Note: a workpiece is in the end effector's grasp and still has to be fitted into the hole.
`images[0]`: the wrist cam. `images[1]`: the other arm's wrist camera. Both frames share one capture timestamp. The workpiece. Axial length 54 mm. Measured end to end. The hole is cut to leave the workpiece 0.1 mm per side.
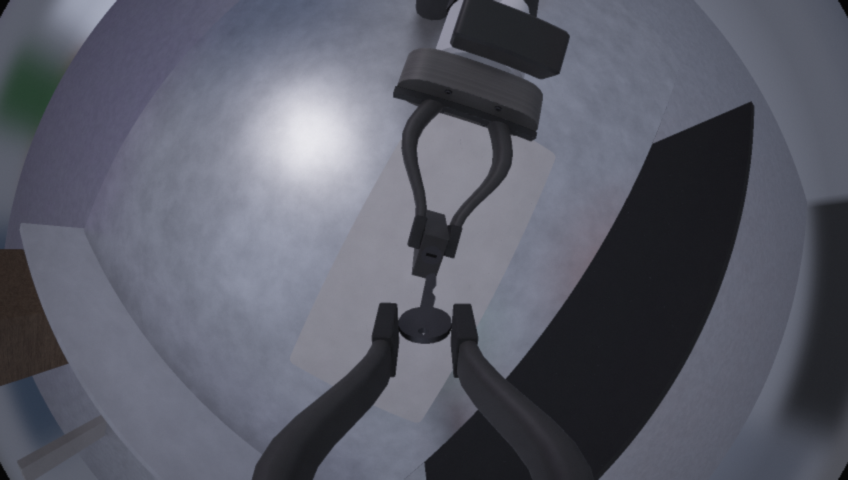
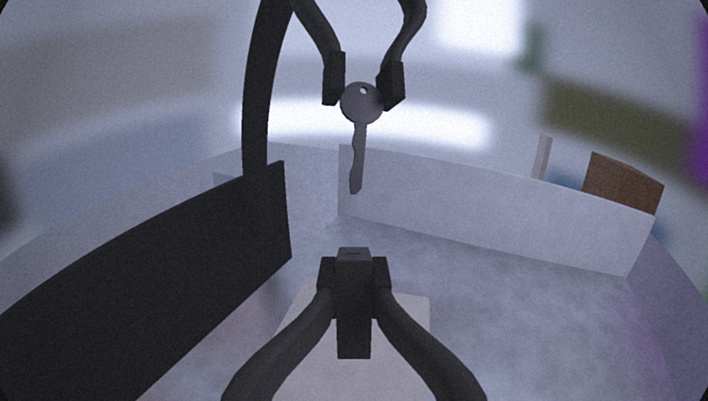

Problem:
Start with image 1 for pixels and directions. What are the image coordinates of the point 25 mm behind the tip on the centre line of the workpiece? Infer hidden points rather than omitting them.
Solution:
(428, 300)

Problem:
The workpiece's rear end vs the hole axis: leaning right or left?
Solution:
left

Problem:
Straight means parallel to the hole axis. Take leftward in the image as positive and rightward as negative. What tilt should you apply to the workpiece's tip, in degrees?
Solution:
5°

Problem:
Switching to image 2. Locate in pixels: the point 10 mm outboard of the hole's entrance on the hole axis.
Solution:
(353, 232)

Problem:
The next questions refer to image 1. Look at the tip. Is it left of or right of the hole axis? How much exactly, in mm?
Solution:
1 mm right

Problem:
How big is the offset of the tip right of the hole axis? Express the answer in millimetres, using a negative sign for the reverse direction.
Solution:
+1

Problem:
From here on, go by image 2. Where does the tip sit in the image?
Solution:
(353, 194)

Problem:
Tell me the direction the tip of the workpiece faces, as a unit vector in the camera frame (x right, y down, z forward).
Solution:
[-0.10, 1.00, 0.01]

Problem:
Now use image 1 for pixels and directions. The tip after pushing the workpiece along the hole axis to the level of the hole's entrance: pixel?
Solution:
(432, 253)

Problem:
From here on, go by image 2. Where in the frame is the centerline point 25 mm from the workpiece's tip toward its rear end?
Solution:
(358, 139)

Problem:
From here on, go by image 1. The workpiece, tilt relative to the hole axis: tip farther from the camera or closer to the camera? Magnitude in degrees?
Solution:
2° farther

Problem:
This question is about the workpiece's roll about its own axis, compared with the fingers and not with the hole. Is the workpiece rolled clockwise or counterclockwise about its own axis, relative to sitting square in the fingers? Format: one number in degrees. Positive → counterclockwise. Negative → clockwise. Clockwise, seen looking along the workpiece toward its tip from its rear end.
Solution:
+1

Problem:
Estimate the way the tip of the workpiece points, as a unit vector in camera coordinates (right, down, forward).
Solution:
[0.10, -0.35, 0.93]

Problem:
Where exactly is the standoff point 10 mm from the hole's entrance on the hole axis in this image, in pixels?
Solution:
(431, 262)

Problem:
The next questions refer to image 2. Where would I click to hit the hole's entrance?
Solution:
(353, 253)

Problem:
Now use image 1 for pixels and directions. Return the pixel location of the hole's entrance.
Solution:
(431, 255)

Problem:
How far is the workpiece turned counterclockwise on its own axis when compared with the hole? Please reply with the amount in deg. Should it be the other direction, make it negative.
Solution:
+17

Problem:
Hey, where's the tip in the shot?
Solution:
(433, 275)

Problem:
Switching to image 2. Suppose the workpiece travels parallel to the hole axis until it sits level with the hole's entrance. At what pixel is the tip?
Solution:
(353, 254)

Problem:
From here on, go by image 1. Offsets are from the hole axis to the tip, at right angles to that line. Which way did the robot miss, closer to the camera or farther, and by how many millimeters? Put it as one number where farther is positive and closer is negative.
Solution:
-1 mm

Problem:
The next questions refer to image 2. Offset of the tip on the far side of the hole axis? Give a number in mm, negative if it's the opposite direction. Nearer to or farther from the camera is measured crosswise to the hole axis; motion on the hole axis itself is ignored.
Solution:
-1
